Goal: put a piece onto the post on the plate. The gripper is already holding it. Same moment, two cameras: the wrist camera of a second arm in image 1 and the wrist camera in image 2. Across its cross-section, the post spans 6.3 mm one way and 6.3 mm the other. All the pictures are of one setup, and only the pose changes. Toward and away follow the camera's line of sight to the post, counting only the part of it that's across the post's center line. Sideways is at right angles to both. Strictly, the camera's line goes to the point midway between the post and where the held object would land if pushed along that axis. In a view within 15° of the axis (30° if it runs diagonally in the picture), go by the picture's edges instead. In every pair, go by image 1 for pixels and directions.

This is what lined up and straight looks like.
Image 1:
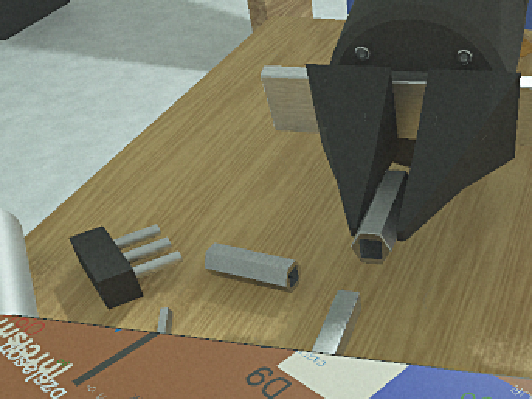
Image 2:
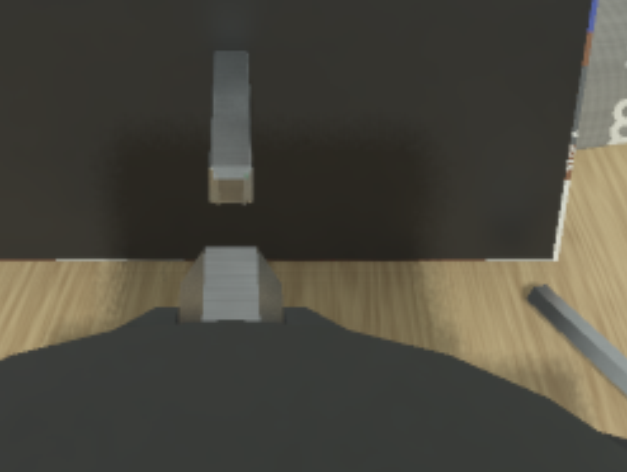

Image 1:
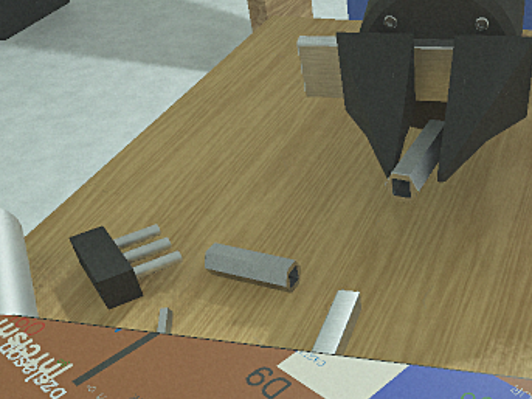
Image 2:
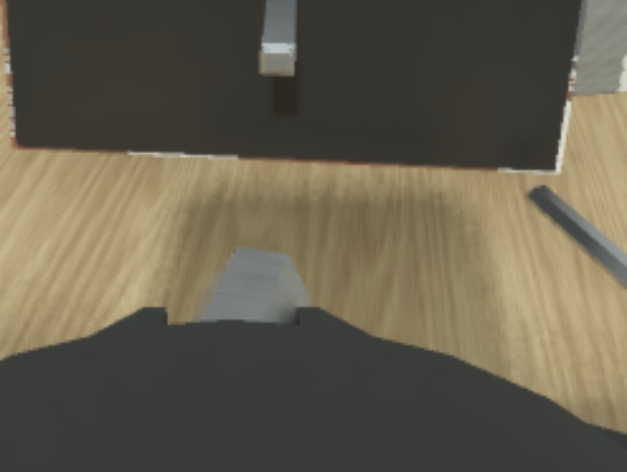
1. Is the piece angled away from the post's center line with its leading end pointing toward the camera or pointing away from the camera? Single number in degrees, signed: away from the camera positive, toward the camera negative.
7
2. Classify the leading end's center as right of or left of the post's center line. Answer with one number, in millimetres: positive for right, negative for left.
1.7
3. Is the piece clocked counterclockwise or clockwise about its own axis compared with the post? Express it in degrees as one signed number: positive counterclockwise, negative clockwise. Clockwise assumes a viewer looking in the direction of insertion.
0
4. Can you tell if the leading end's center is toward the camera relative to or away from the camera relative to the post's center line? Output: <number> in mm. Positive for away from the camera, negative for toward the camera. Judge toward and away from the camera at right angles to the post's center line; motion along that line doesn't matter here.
3.7
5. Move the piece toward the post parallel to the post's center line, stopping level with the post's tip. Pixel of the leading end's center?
(352, 308)

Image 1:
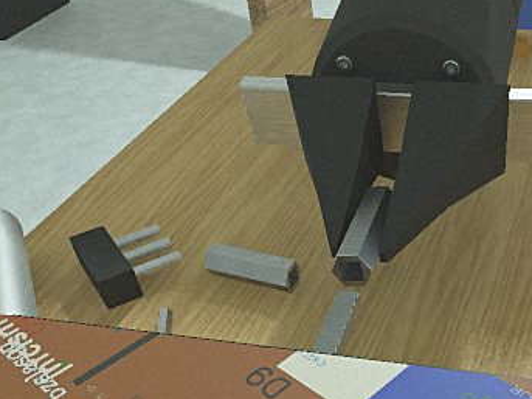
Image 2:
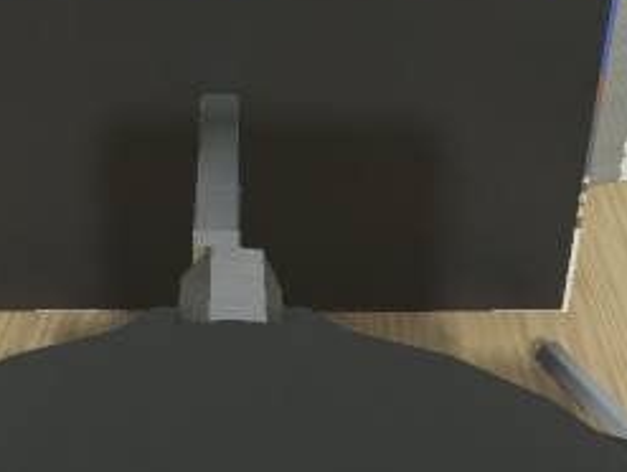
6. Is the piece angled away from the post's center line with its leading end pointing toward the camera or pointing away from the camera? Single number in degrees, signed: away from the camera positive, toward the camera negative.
0
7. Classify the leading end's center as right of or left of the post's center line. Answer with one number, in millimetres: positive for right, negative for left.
-2.7
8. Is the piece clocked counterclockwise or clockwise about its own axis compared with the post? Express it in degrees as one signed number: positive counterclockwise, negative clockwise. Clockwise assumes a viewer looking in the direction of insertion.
-8
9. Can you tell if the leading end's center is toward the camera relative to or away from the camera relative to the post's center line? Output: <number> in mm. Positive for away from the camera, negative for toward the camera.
-1.1
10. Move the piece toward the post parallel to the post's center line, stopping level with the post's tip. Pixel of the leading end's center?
(343, 290)

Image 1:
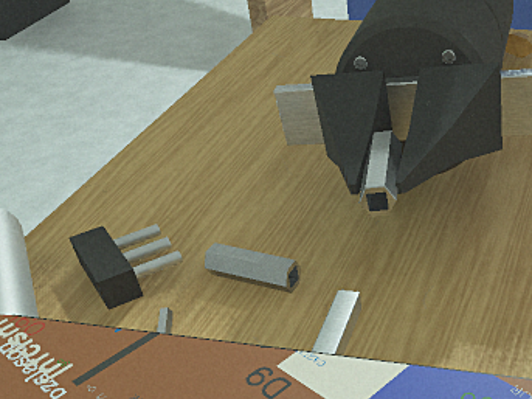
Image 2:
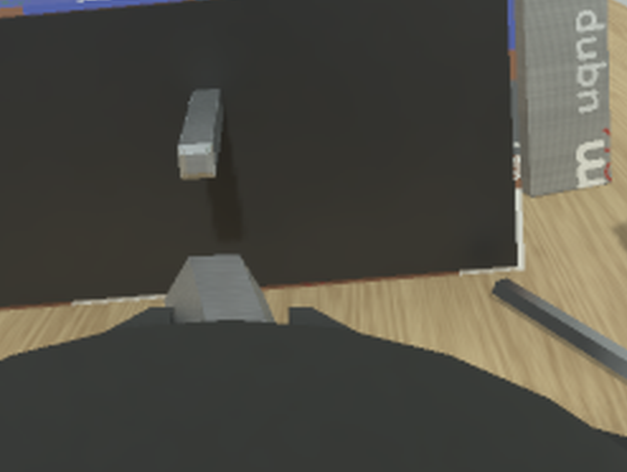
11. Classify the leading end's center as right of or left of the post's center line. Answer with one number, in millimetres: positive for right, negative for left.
-3.8
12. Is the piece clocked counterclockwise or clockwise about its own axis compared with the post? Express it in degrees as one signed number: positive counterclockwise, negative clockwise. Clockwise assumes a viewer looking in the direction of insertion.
-6
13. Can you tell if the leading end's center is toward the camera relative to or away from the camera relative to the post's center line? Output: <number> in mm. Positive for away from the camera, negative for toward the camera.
3.9
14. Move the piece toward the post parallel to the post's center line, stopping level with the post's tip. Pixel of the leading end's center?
(334, 301)

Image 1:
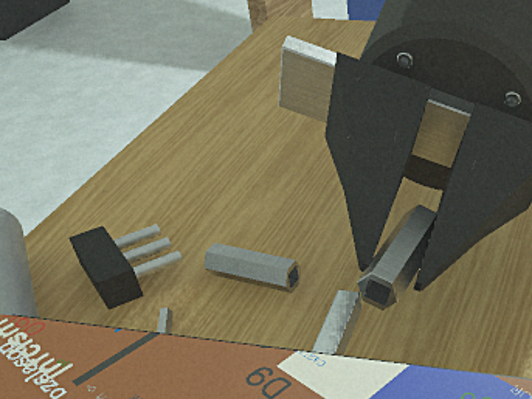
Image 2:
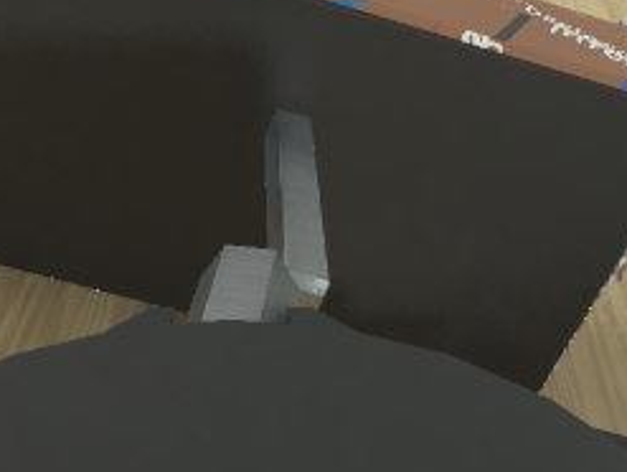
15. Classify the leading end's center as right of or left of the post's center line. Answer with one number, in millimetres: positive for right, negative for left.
6.2
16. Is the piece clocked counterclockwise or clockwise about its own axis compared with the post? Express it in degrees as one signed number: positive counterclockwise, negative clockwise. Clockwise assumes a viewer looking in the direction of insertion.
18
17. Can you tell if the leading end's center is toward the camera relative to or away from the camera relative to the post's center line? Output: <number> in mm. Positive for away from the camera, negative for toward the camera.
-4.2
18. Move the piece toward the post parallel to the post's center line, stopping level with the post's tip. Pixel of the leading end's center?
(376, 294)
